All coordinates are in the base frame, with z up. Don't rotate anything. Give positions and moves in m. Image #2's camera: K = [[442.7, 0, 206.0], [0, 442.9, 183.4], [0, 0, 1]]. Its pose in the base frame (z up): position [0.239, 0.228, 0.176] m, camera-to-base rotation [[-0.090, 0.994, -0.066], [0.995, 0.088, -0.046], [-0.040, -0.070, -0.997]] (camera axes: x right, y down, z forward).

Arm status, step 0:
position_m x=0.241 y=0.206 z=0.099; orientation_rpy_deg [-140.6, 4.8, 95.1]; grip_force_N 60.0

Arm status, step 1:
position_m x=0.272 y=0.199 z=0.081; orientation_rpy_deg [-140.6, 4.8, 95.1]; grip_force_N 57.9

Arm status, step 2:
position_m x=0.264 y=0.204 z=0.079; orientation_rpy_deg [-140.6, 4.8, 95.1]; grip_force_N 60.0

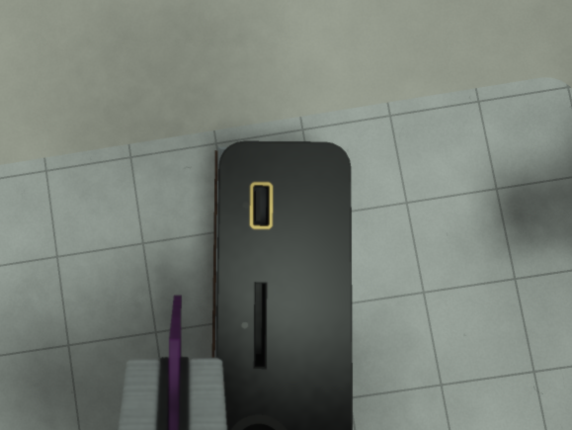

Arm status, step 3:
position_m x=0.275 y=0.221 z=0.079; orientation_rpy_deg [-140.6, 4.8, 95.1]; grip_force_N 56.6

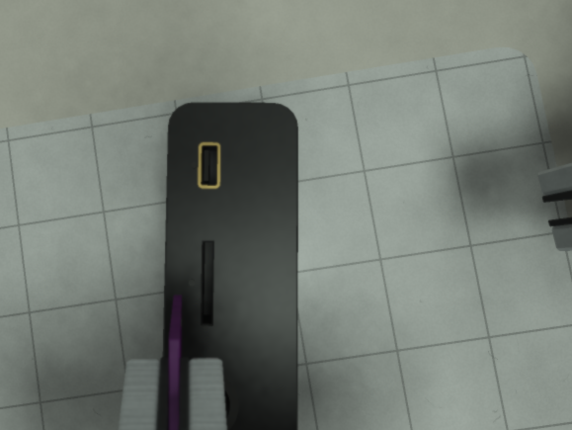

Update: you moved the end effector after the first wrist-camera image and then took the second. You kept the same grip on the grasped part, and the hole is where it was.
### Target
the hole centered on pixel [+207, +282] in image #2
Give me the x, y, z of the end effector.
x=0.275 y=0.221 z=0.079
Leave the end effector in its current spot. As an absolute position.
x=0.275 y=0.221 z=0.079
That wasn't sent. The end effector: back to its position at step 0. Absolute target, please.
x=0.241 y=0.206 z=0.099
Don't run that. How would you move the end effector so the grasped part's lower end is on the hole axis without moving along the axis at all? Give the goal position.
x=0.262 y=0.227 z=0.079
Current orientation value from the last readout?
[-140.6, 4.8, 95.1]
